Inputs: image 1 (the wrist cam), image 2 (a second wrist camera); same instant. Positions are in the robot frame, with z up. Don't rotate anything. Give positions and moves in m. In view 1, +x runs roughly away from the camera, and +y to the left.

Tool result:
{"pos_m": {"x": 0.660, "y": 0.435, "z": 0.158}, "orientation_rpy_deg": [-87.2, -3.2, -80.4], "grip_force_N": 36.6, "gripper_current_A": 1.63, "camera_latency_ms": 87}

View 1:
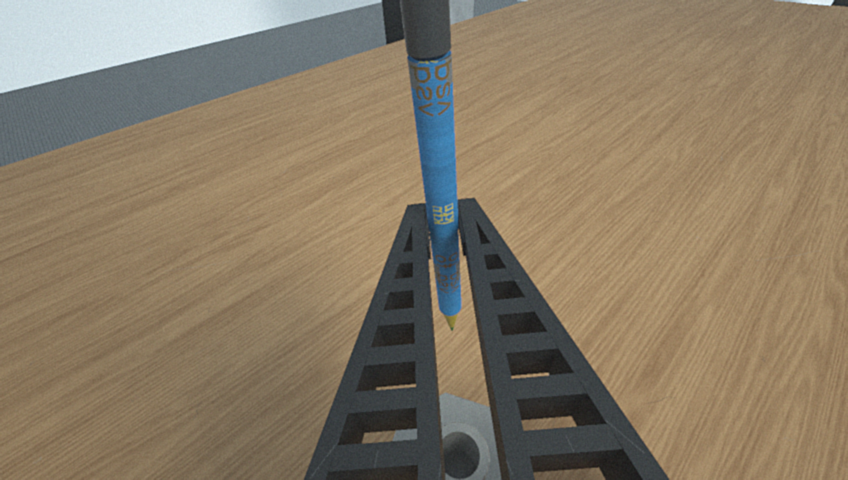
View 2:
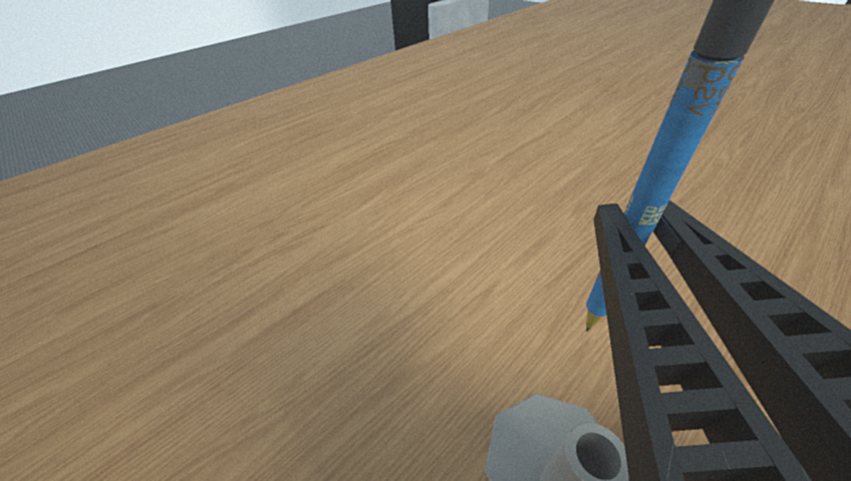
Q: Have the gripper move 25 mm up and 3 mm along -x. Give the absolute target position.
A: {"x": 0.657, "y": 0.435, "z": 0.183}
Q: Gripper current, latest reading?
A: 1.63 A
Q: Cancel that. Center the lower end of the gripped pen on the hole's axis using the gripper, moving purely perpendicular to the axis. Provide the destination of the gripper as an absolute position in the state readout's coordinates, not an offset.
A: {"x": 0.625, "y": 0.430, "z": 0.158}
